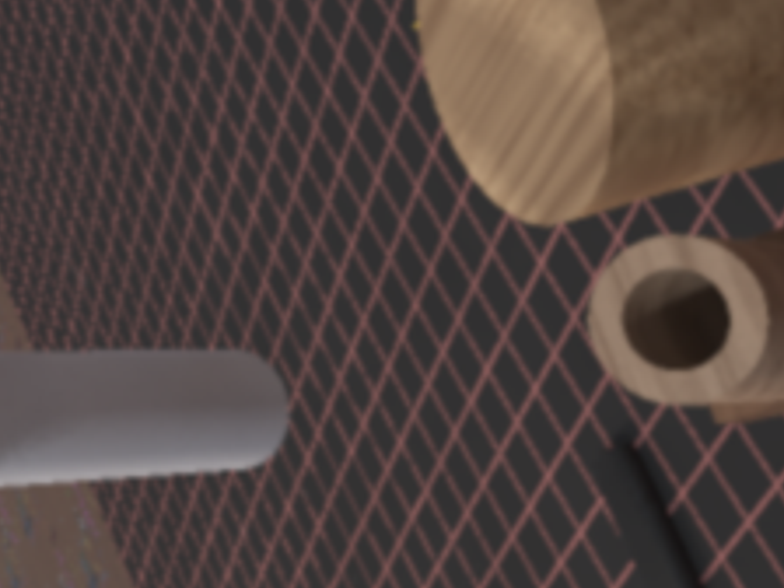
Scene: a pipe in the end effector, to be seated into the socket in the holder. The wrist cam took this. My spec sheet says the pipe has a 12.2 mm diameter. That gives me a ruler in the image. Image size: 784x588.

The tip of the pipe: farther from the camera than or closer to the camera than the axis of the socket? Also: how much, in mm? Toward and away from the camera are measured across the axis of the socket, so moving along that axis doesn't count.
14.0 mm farther

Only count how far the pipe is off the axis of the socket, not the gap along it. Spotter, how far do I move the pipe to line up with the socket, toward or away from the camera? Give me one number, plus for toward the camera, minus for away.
+14.0 mm

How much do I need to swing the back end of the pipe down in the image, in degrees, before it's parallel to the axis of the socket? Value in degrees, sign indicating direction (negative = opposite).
0

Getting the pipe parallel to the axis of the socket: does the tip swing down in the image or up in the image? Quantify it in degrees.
0°

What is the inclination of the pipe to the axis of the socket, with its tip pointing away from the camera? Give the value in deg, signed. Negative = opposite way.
0
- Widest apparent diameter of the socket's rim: 110 px
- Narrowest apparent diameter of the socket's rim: 103 px
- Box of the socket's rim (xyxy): [621, 267, 731, 371]
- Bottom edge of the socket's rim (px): (678,371)
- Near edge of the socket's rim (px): (731,318)
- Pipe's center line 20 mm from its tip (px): (120,413)
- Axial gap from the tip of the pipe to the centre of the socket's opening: 73.5 mm
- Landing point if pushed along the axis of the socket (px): (561,395)
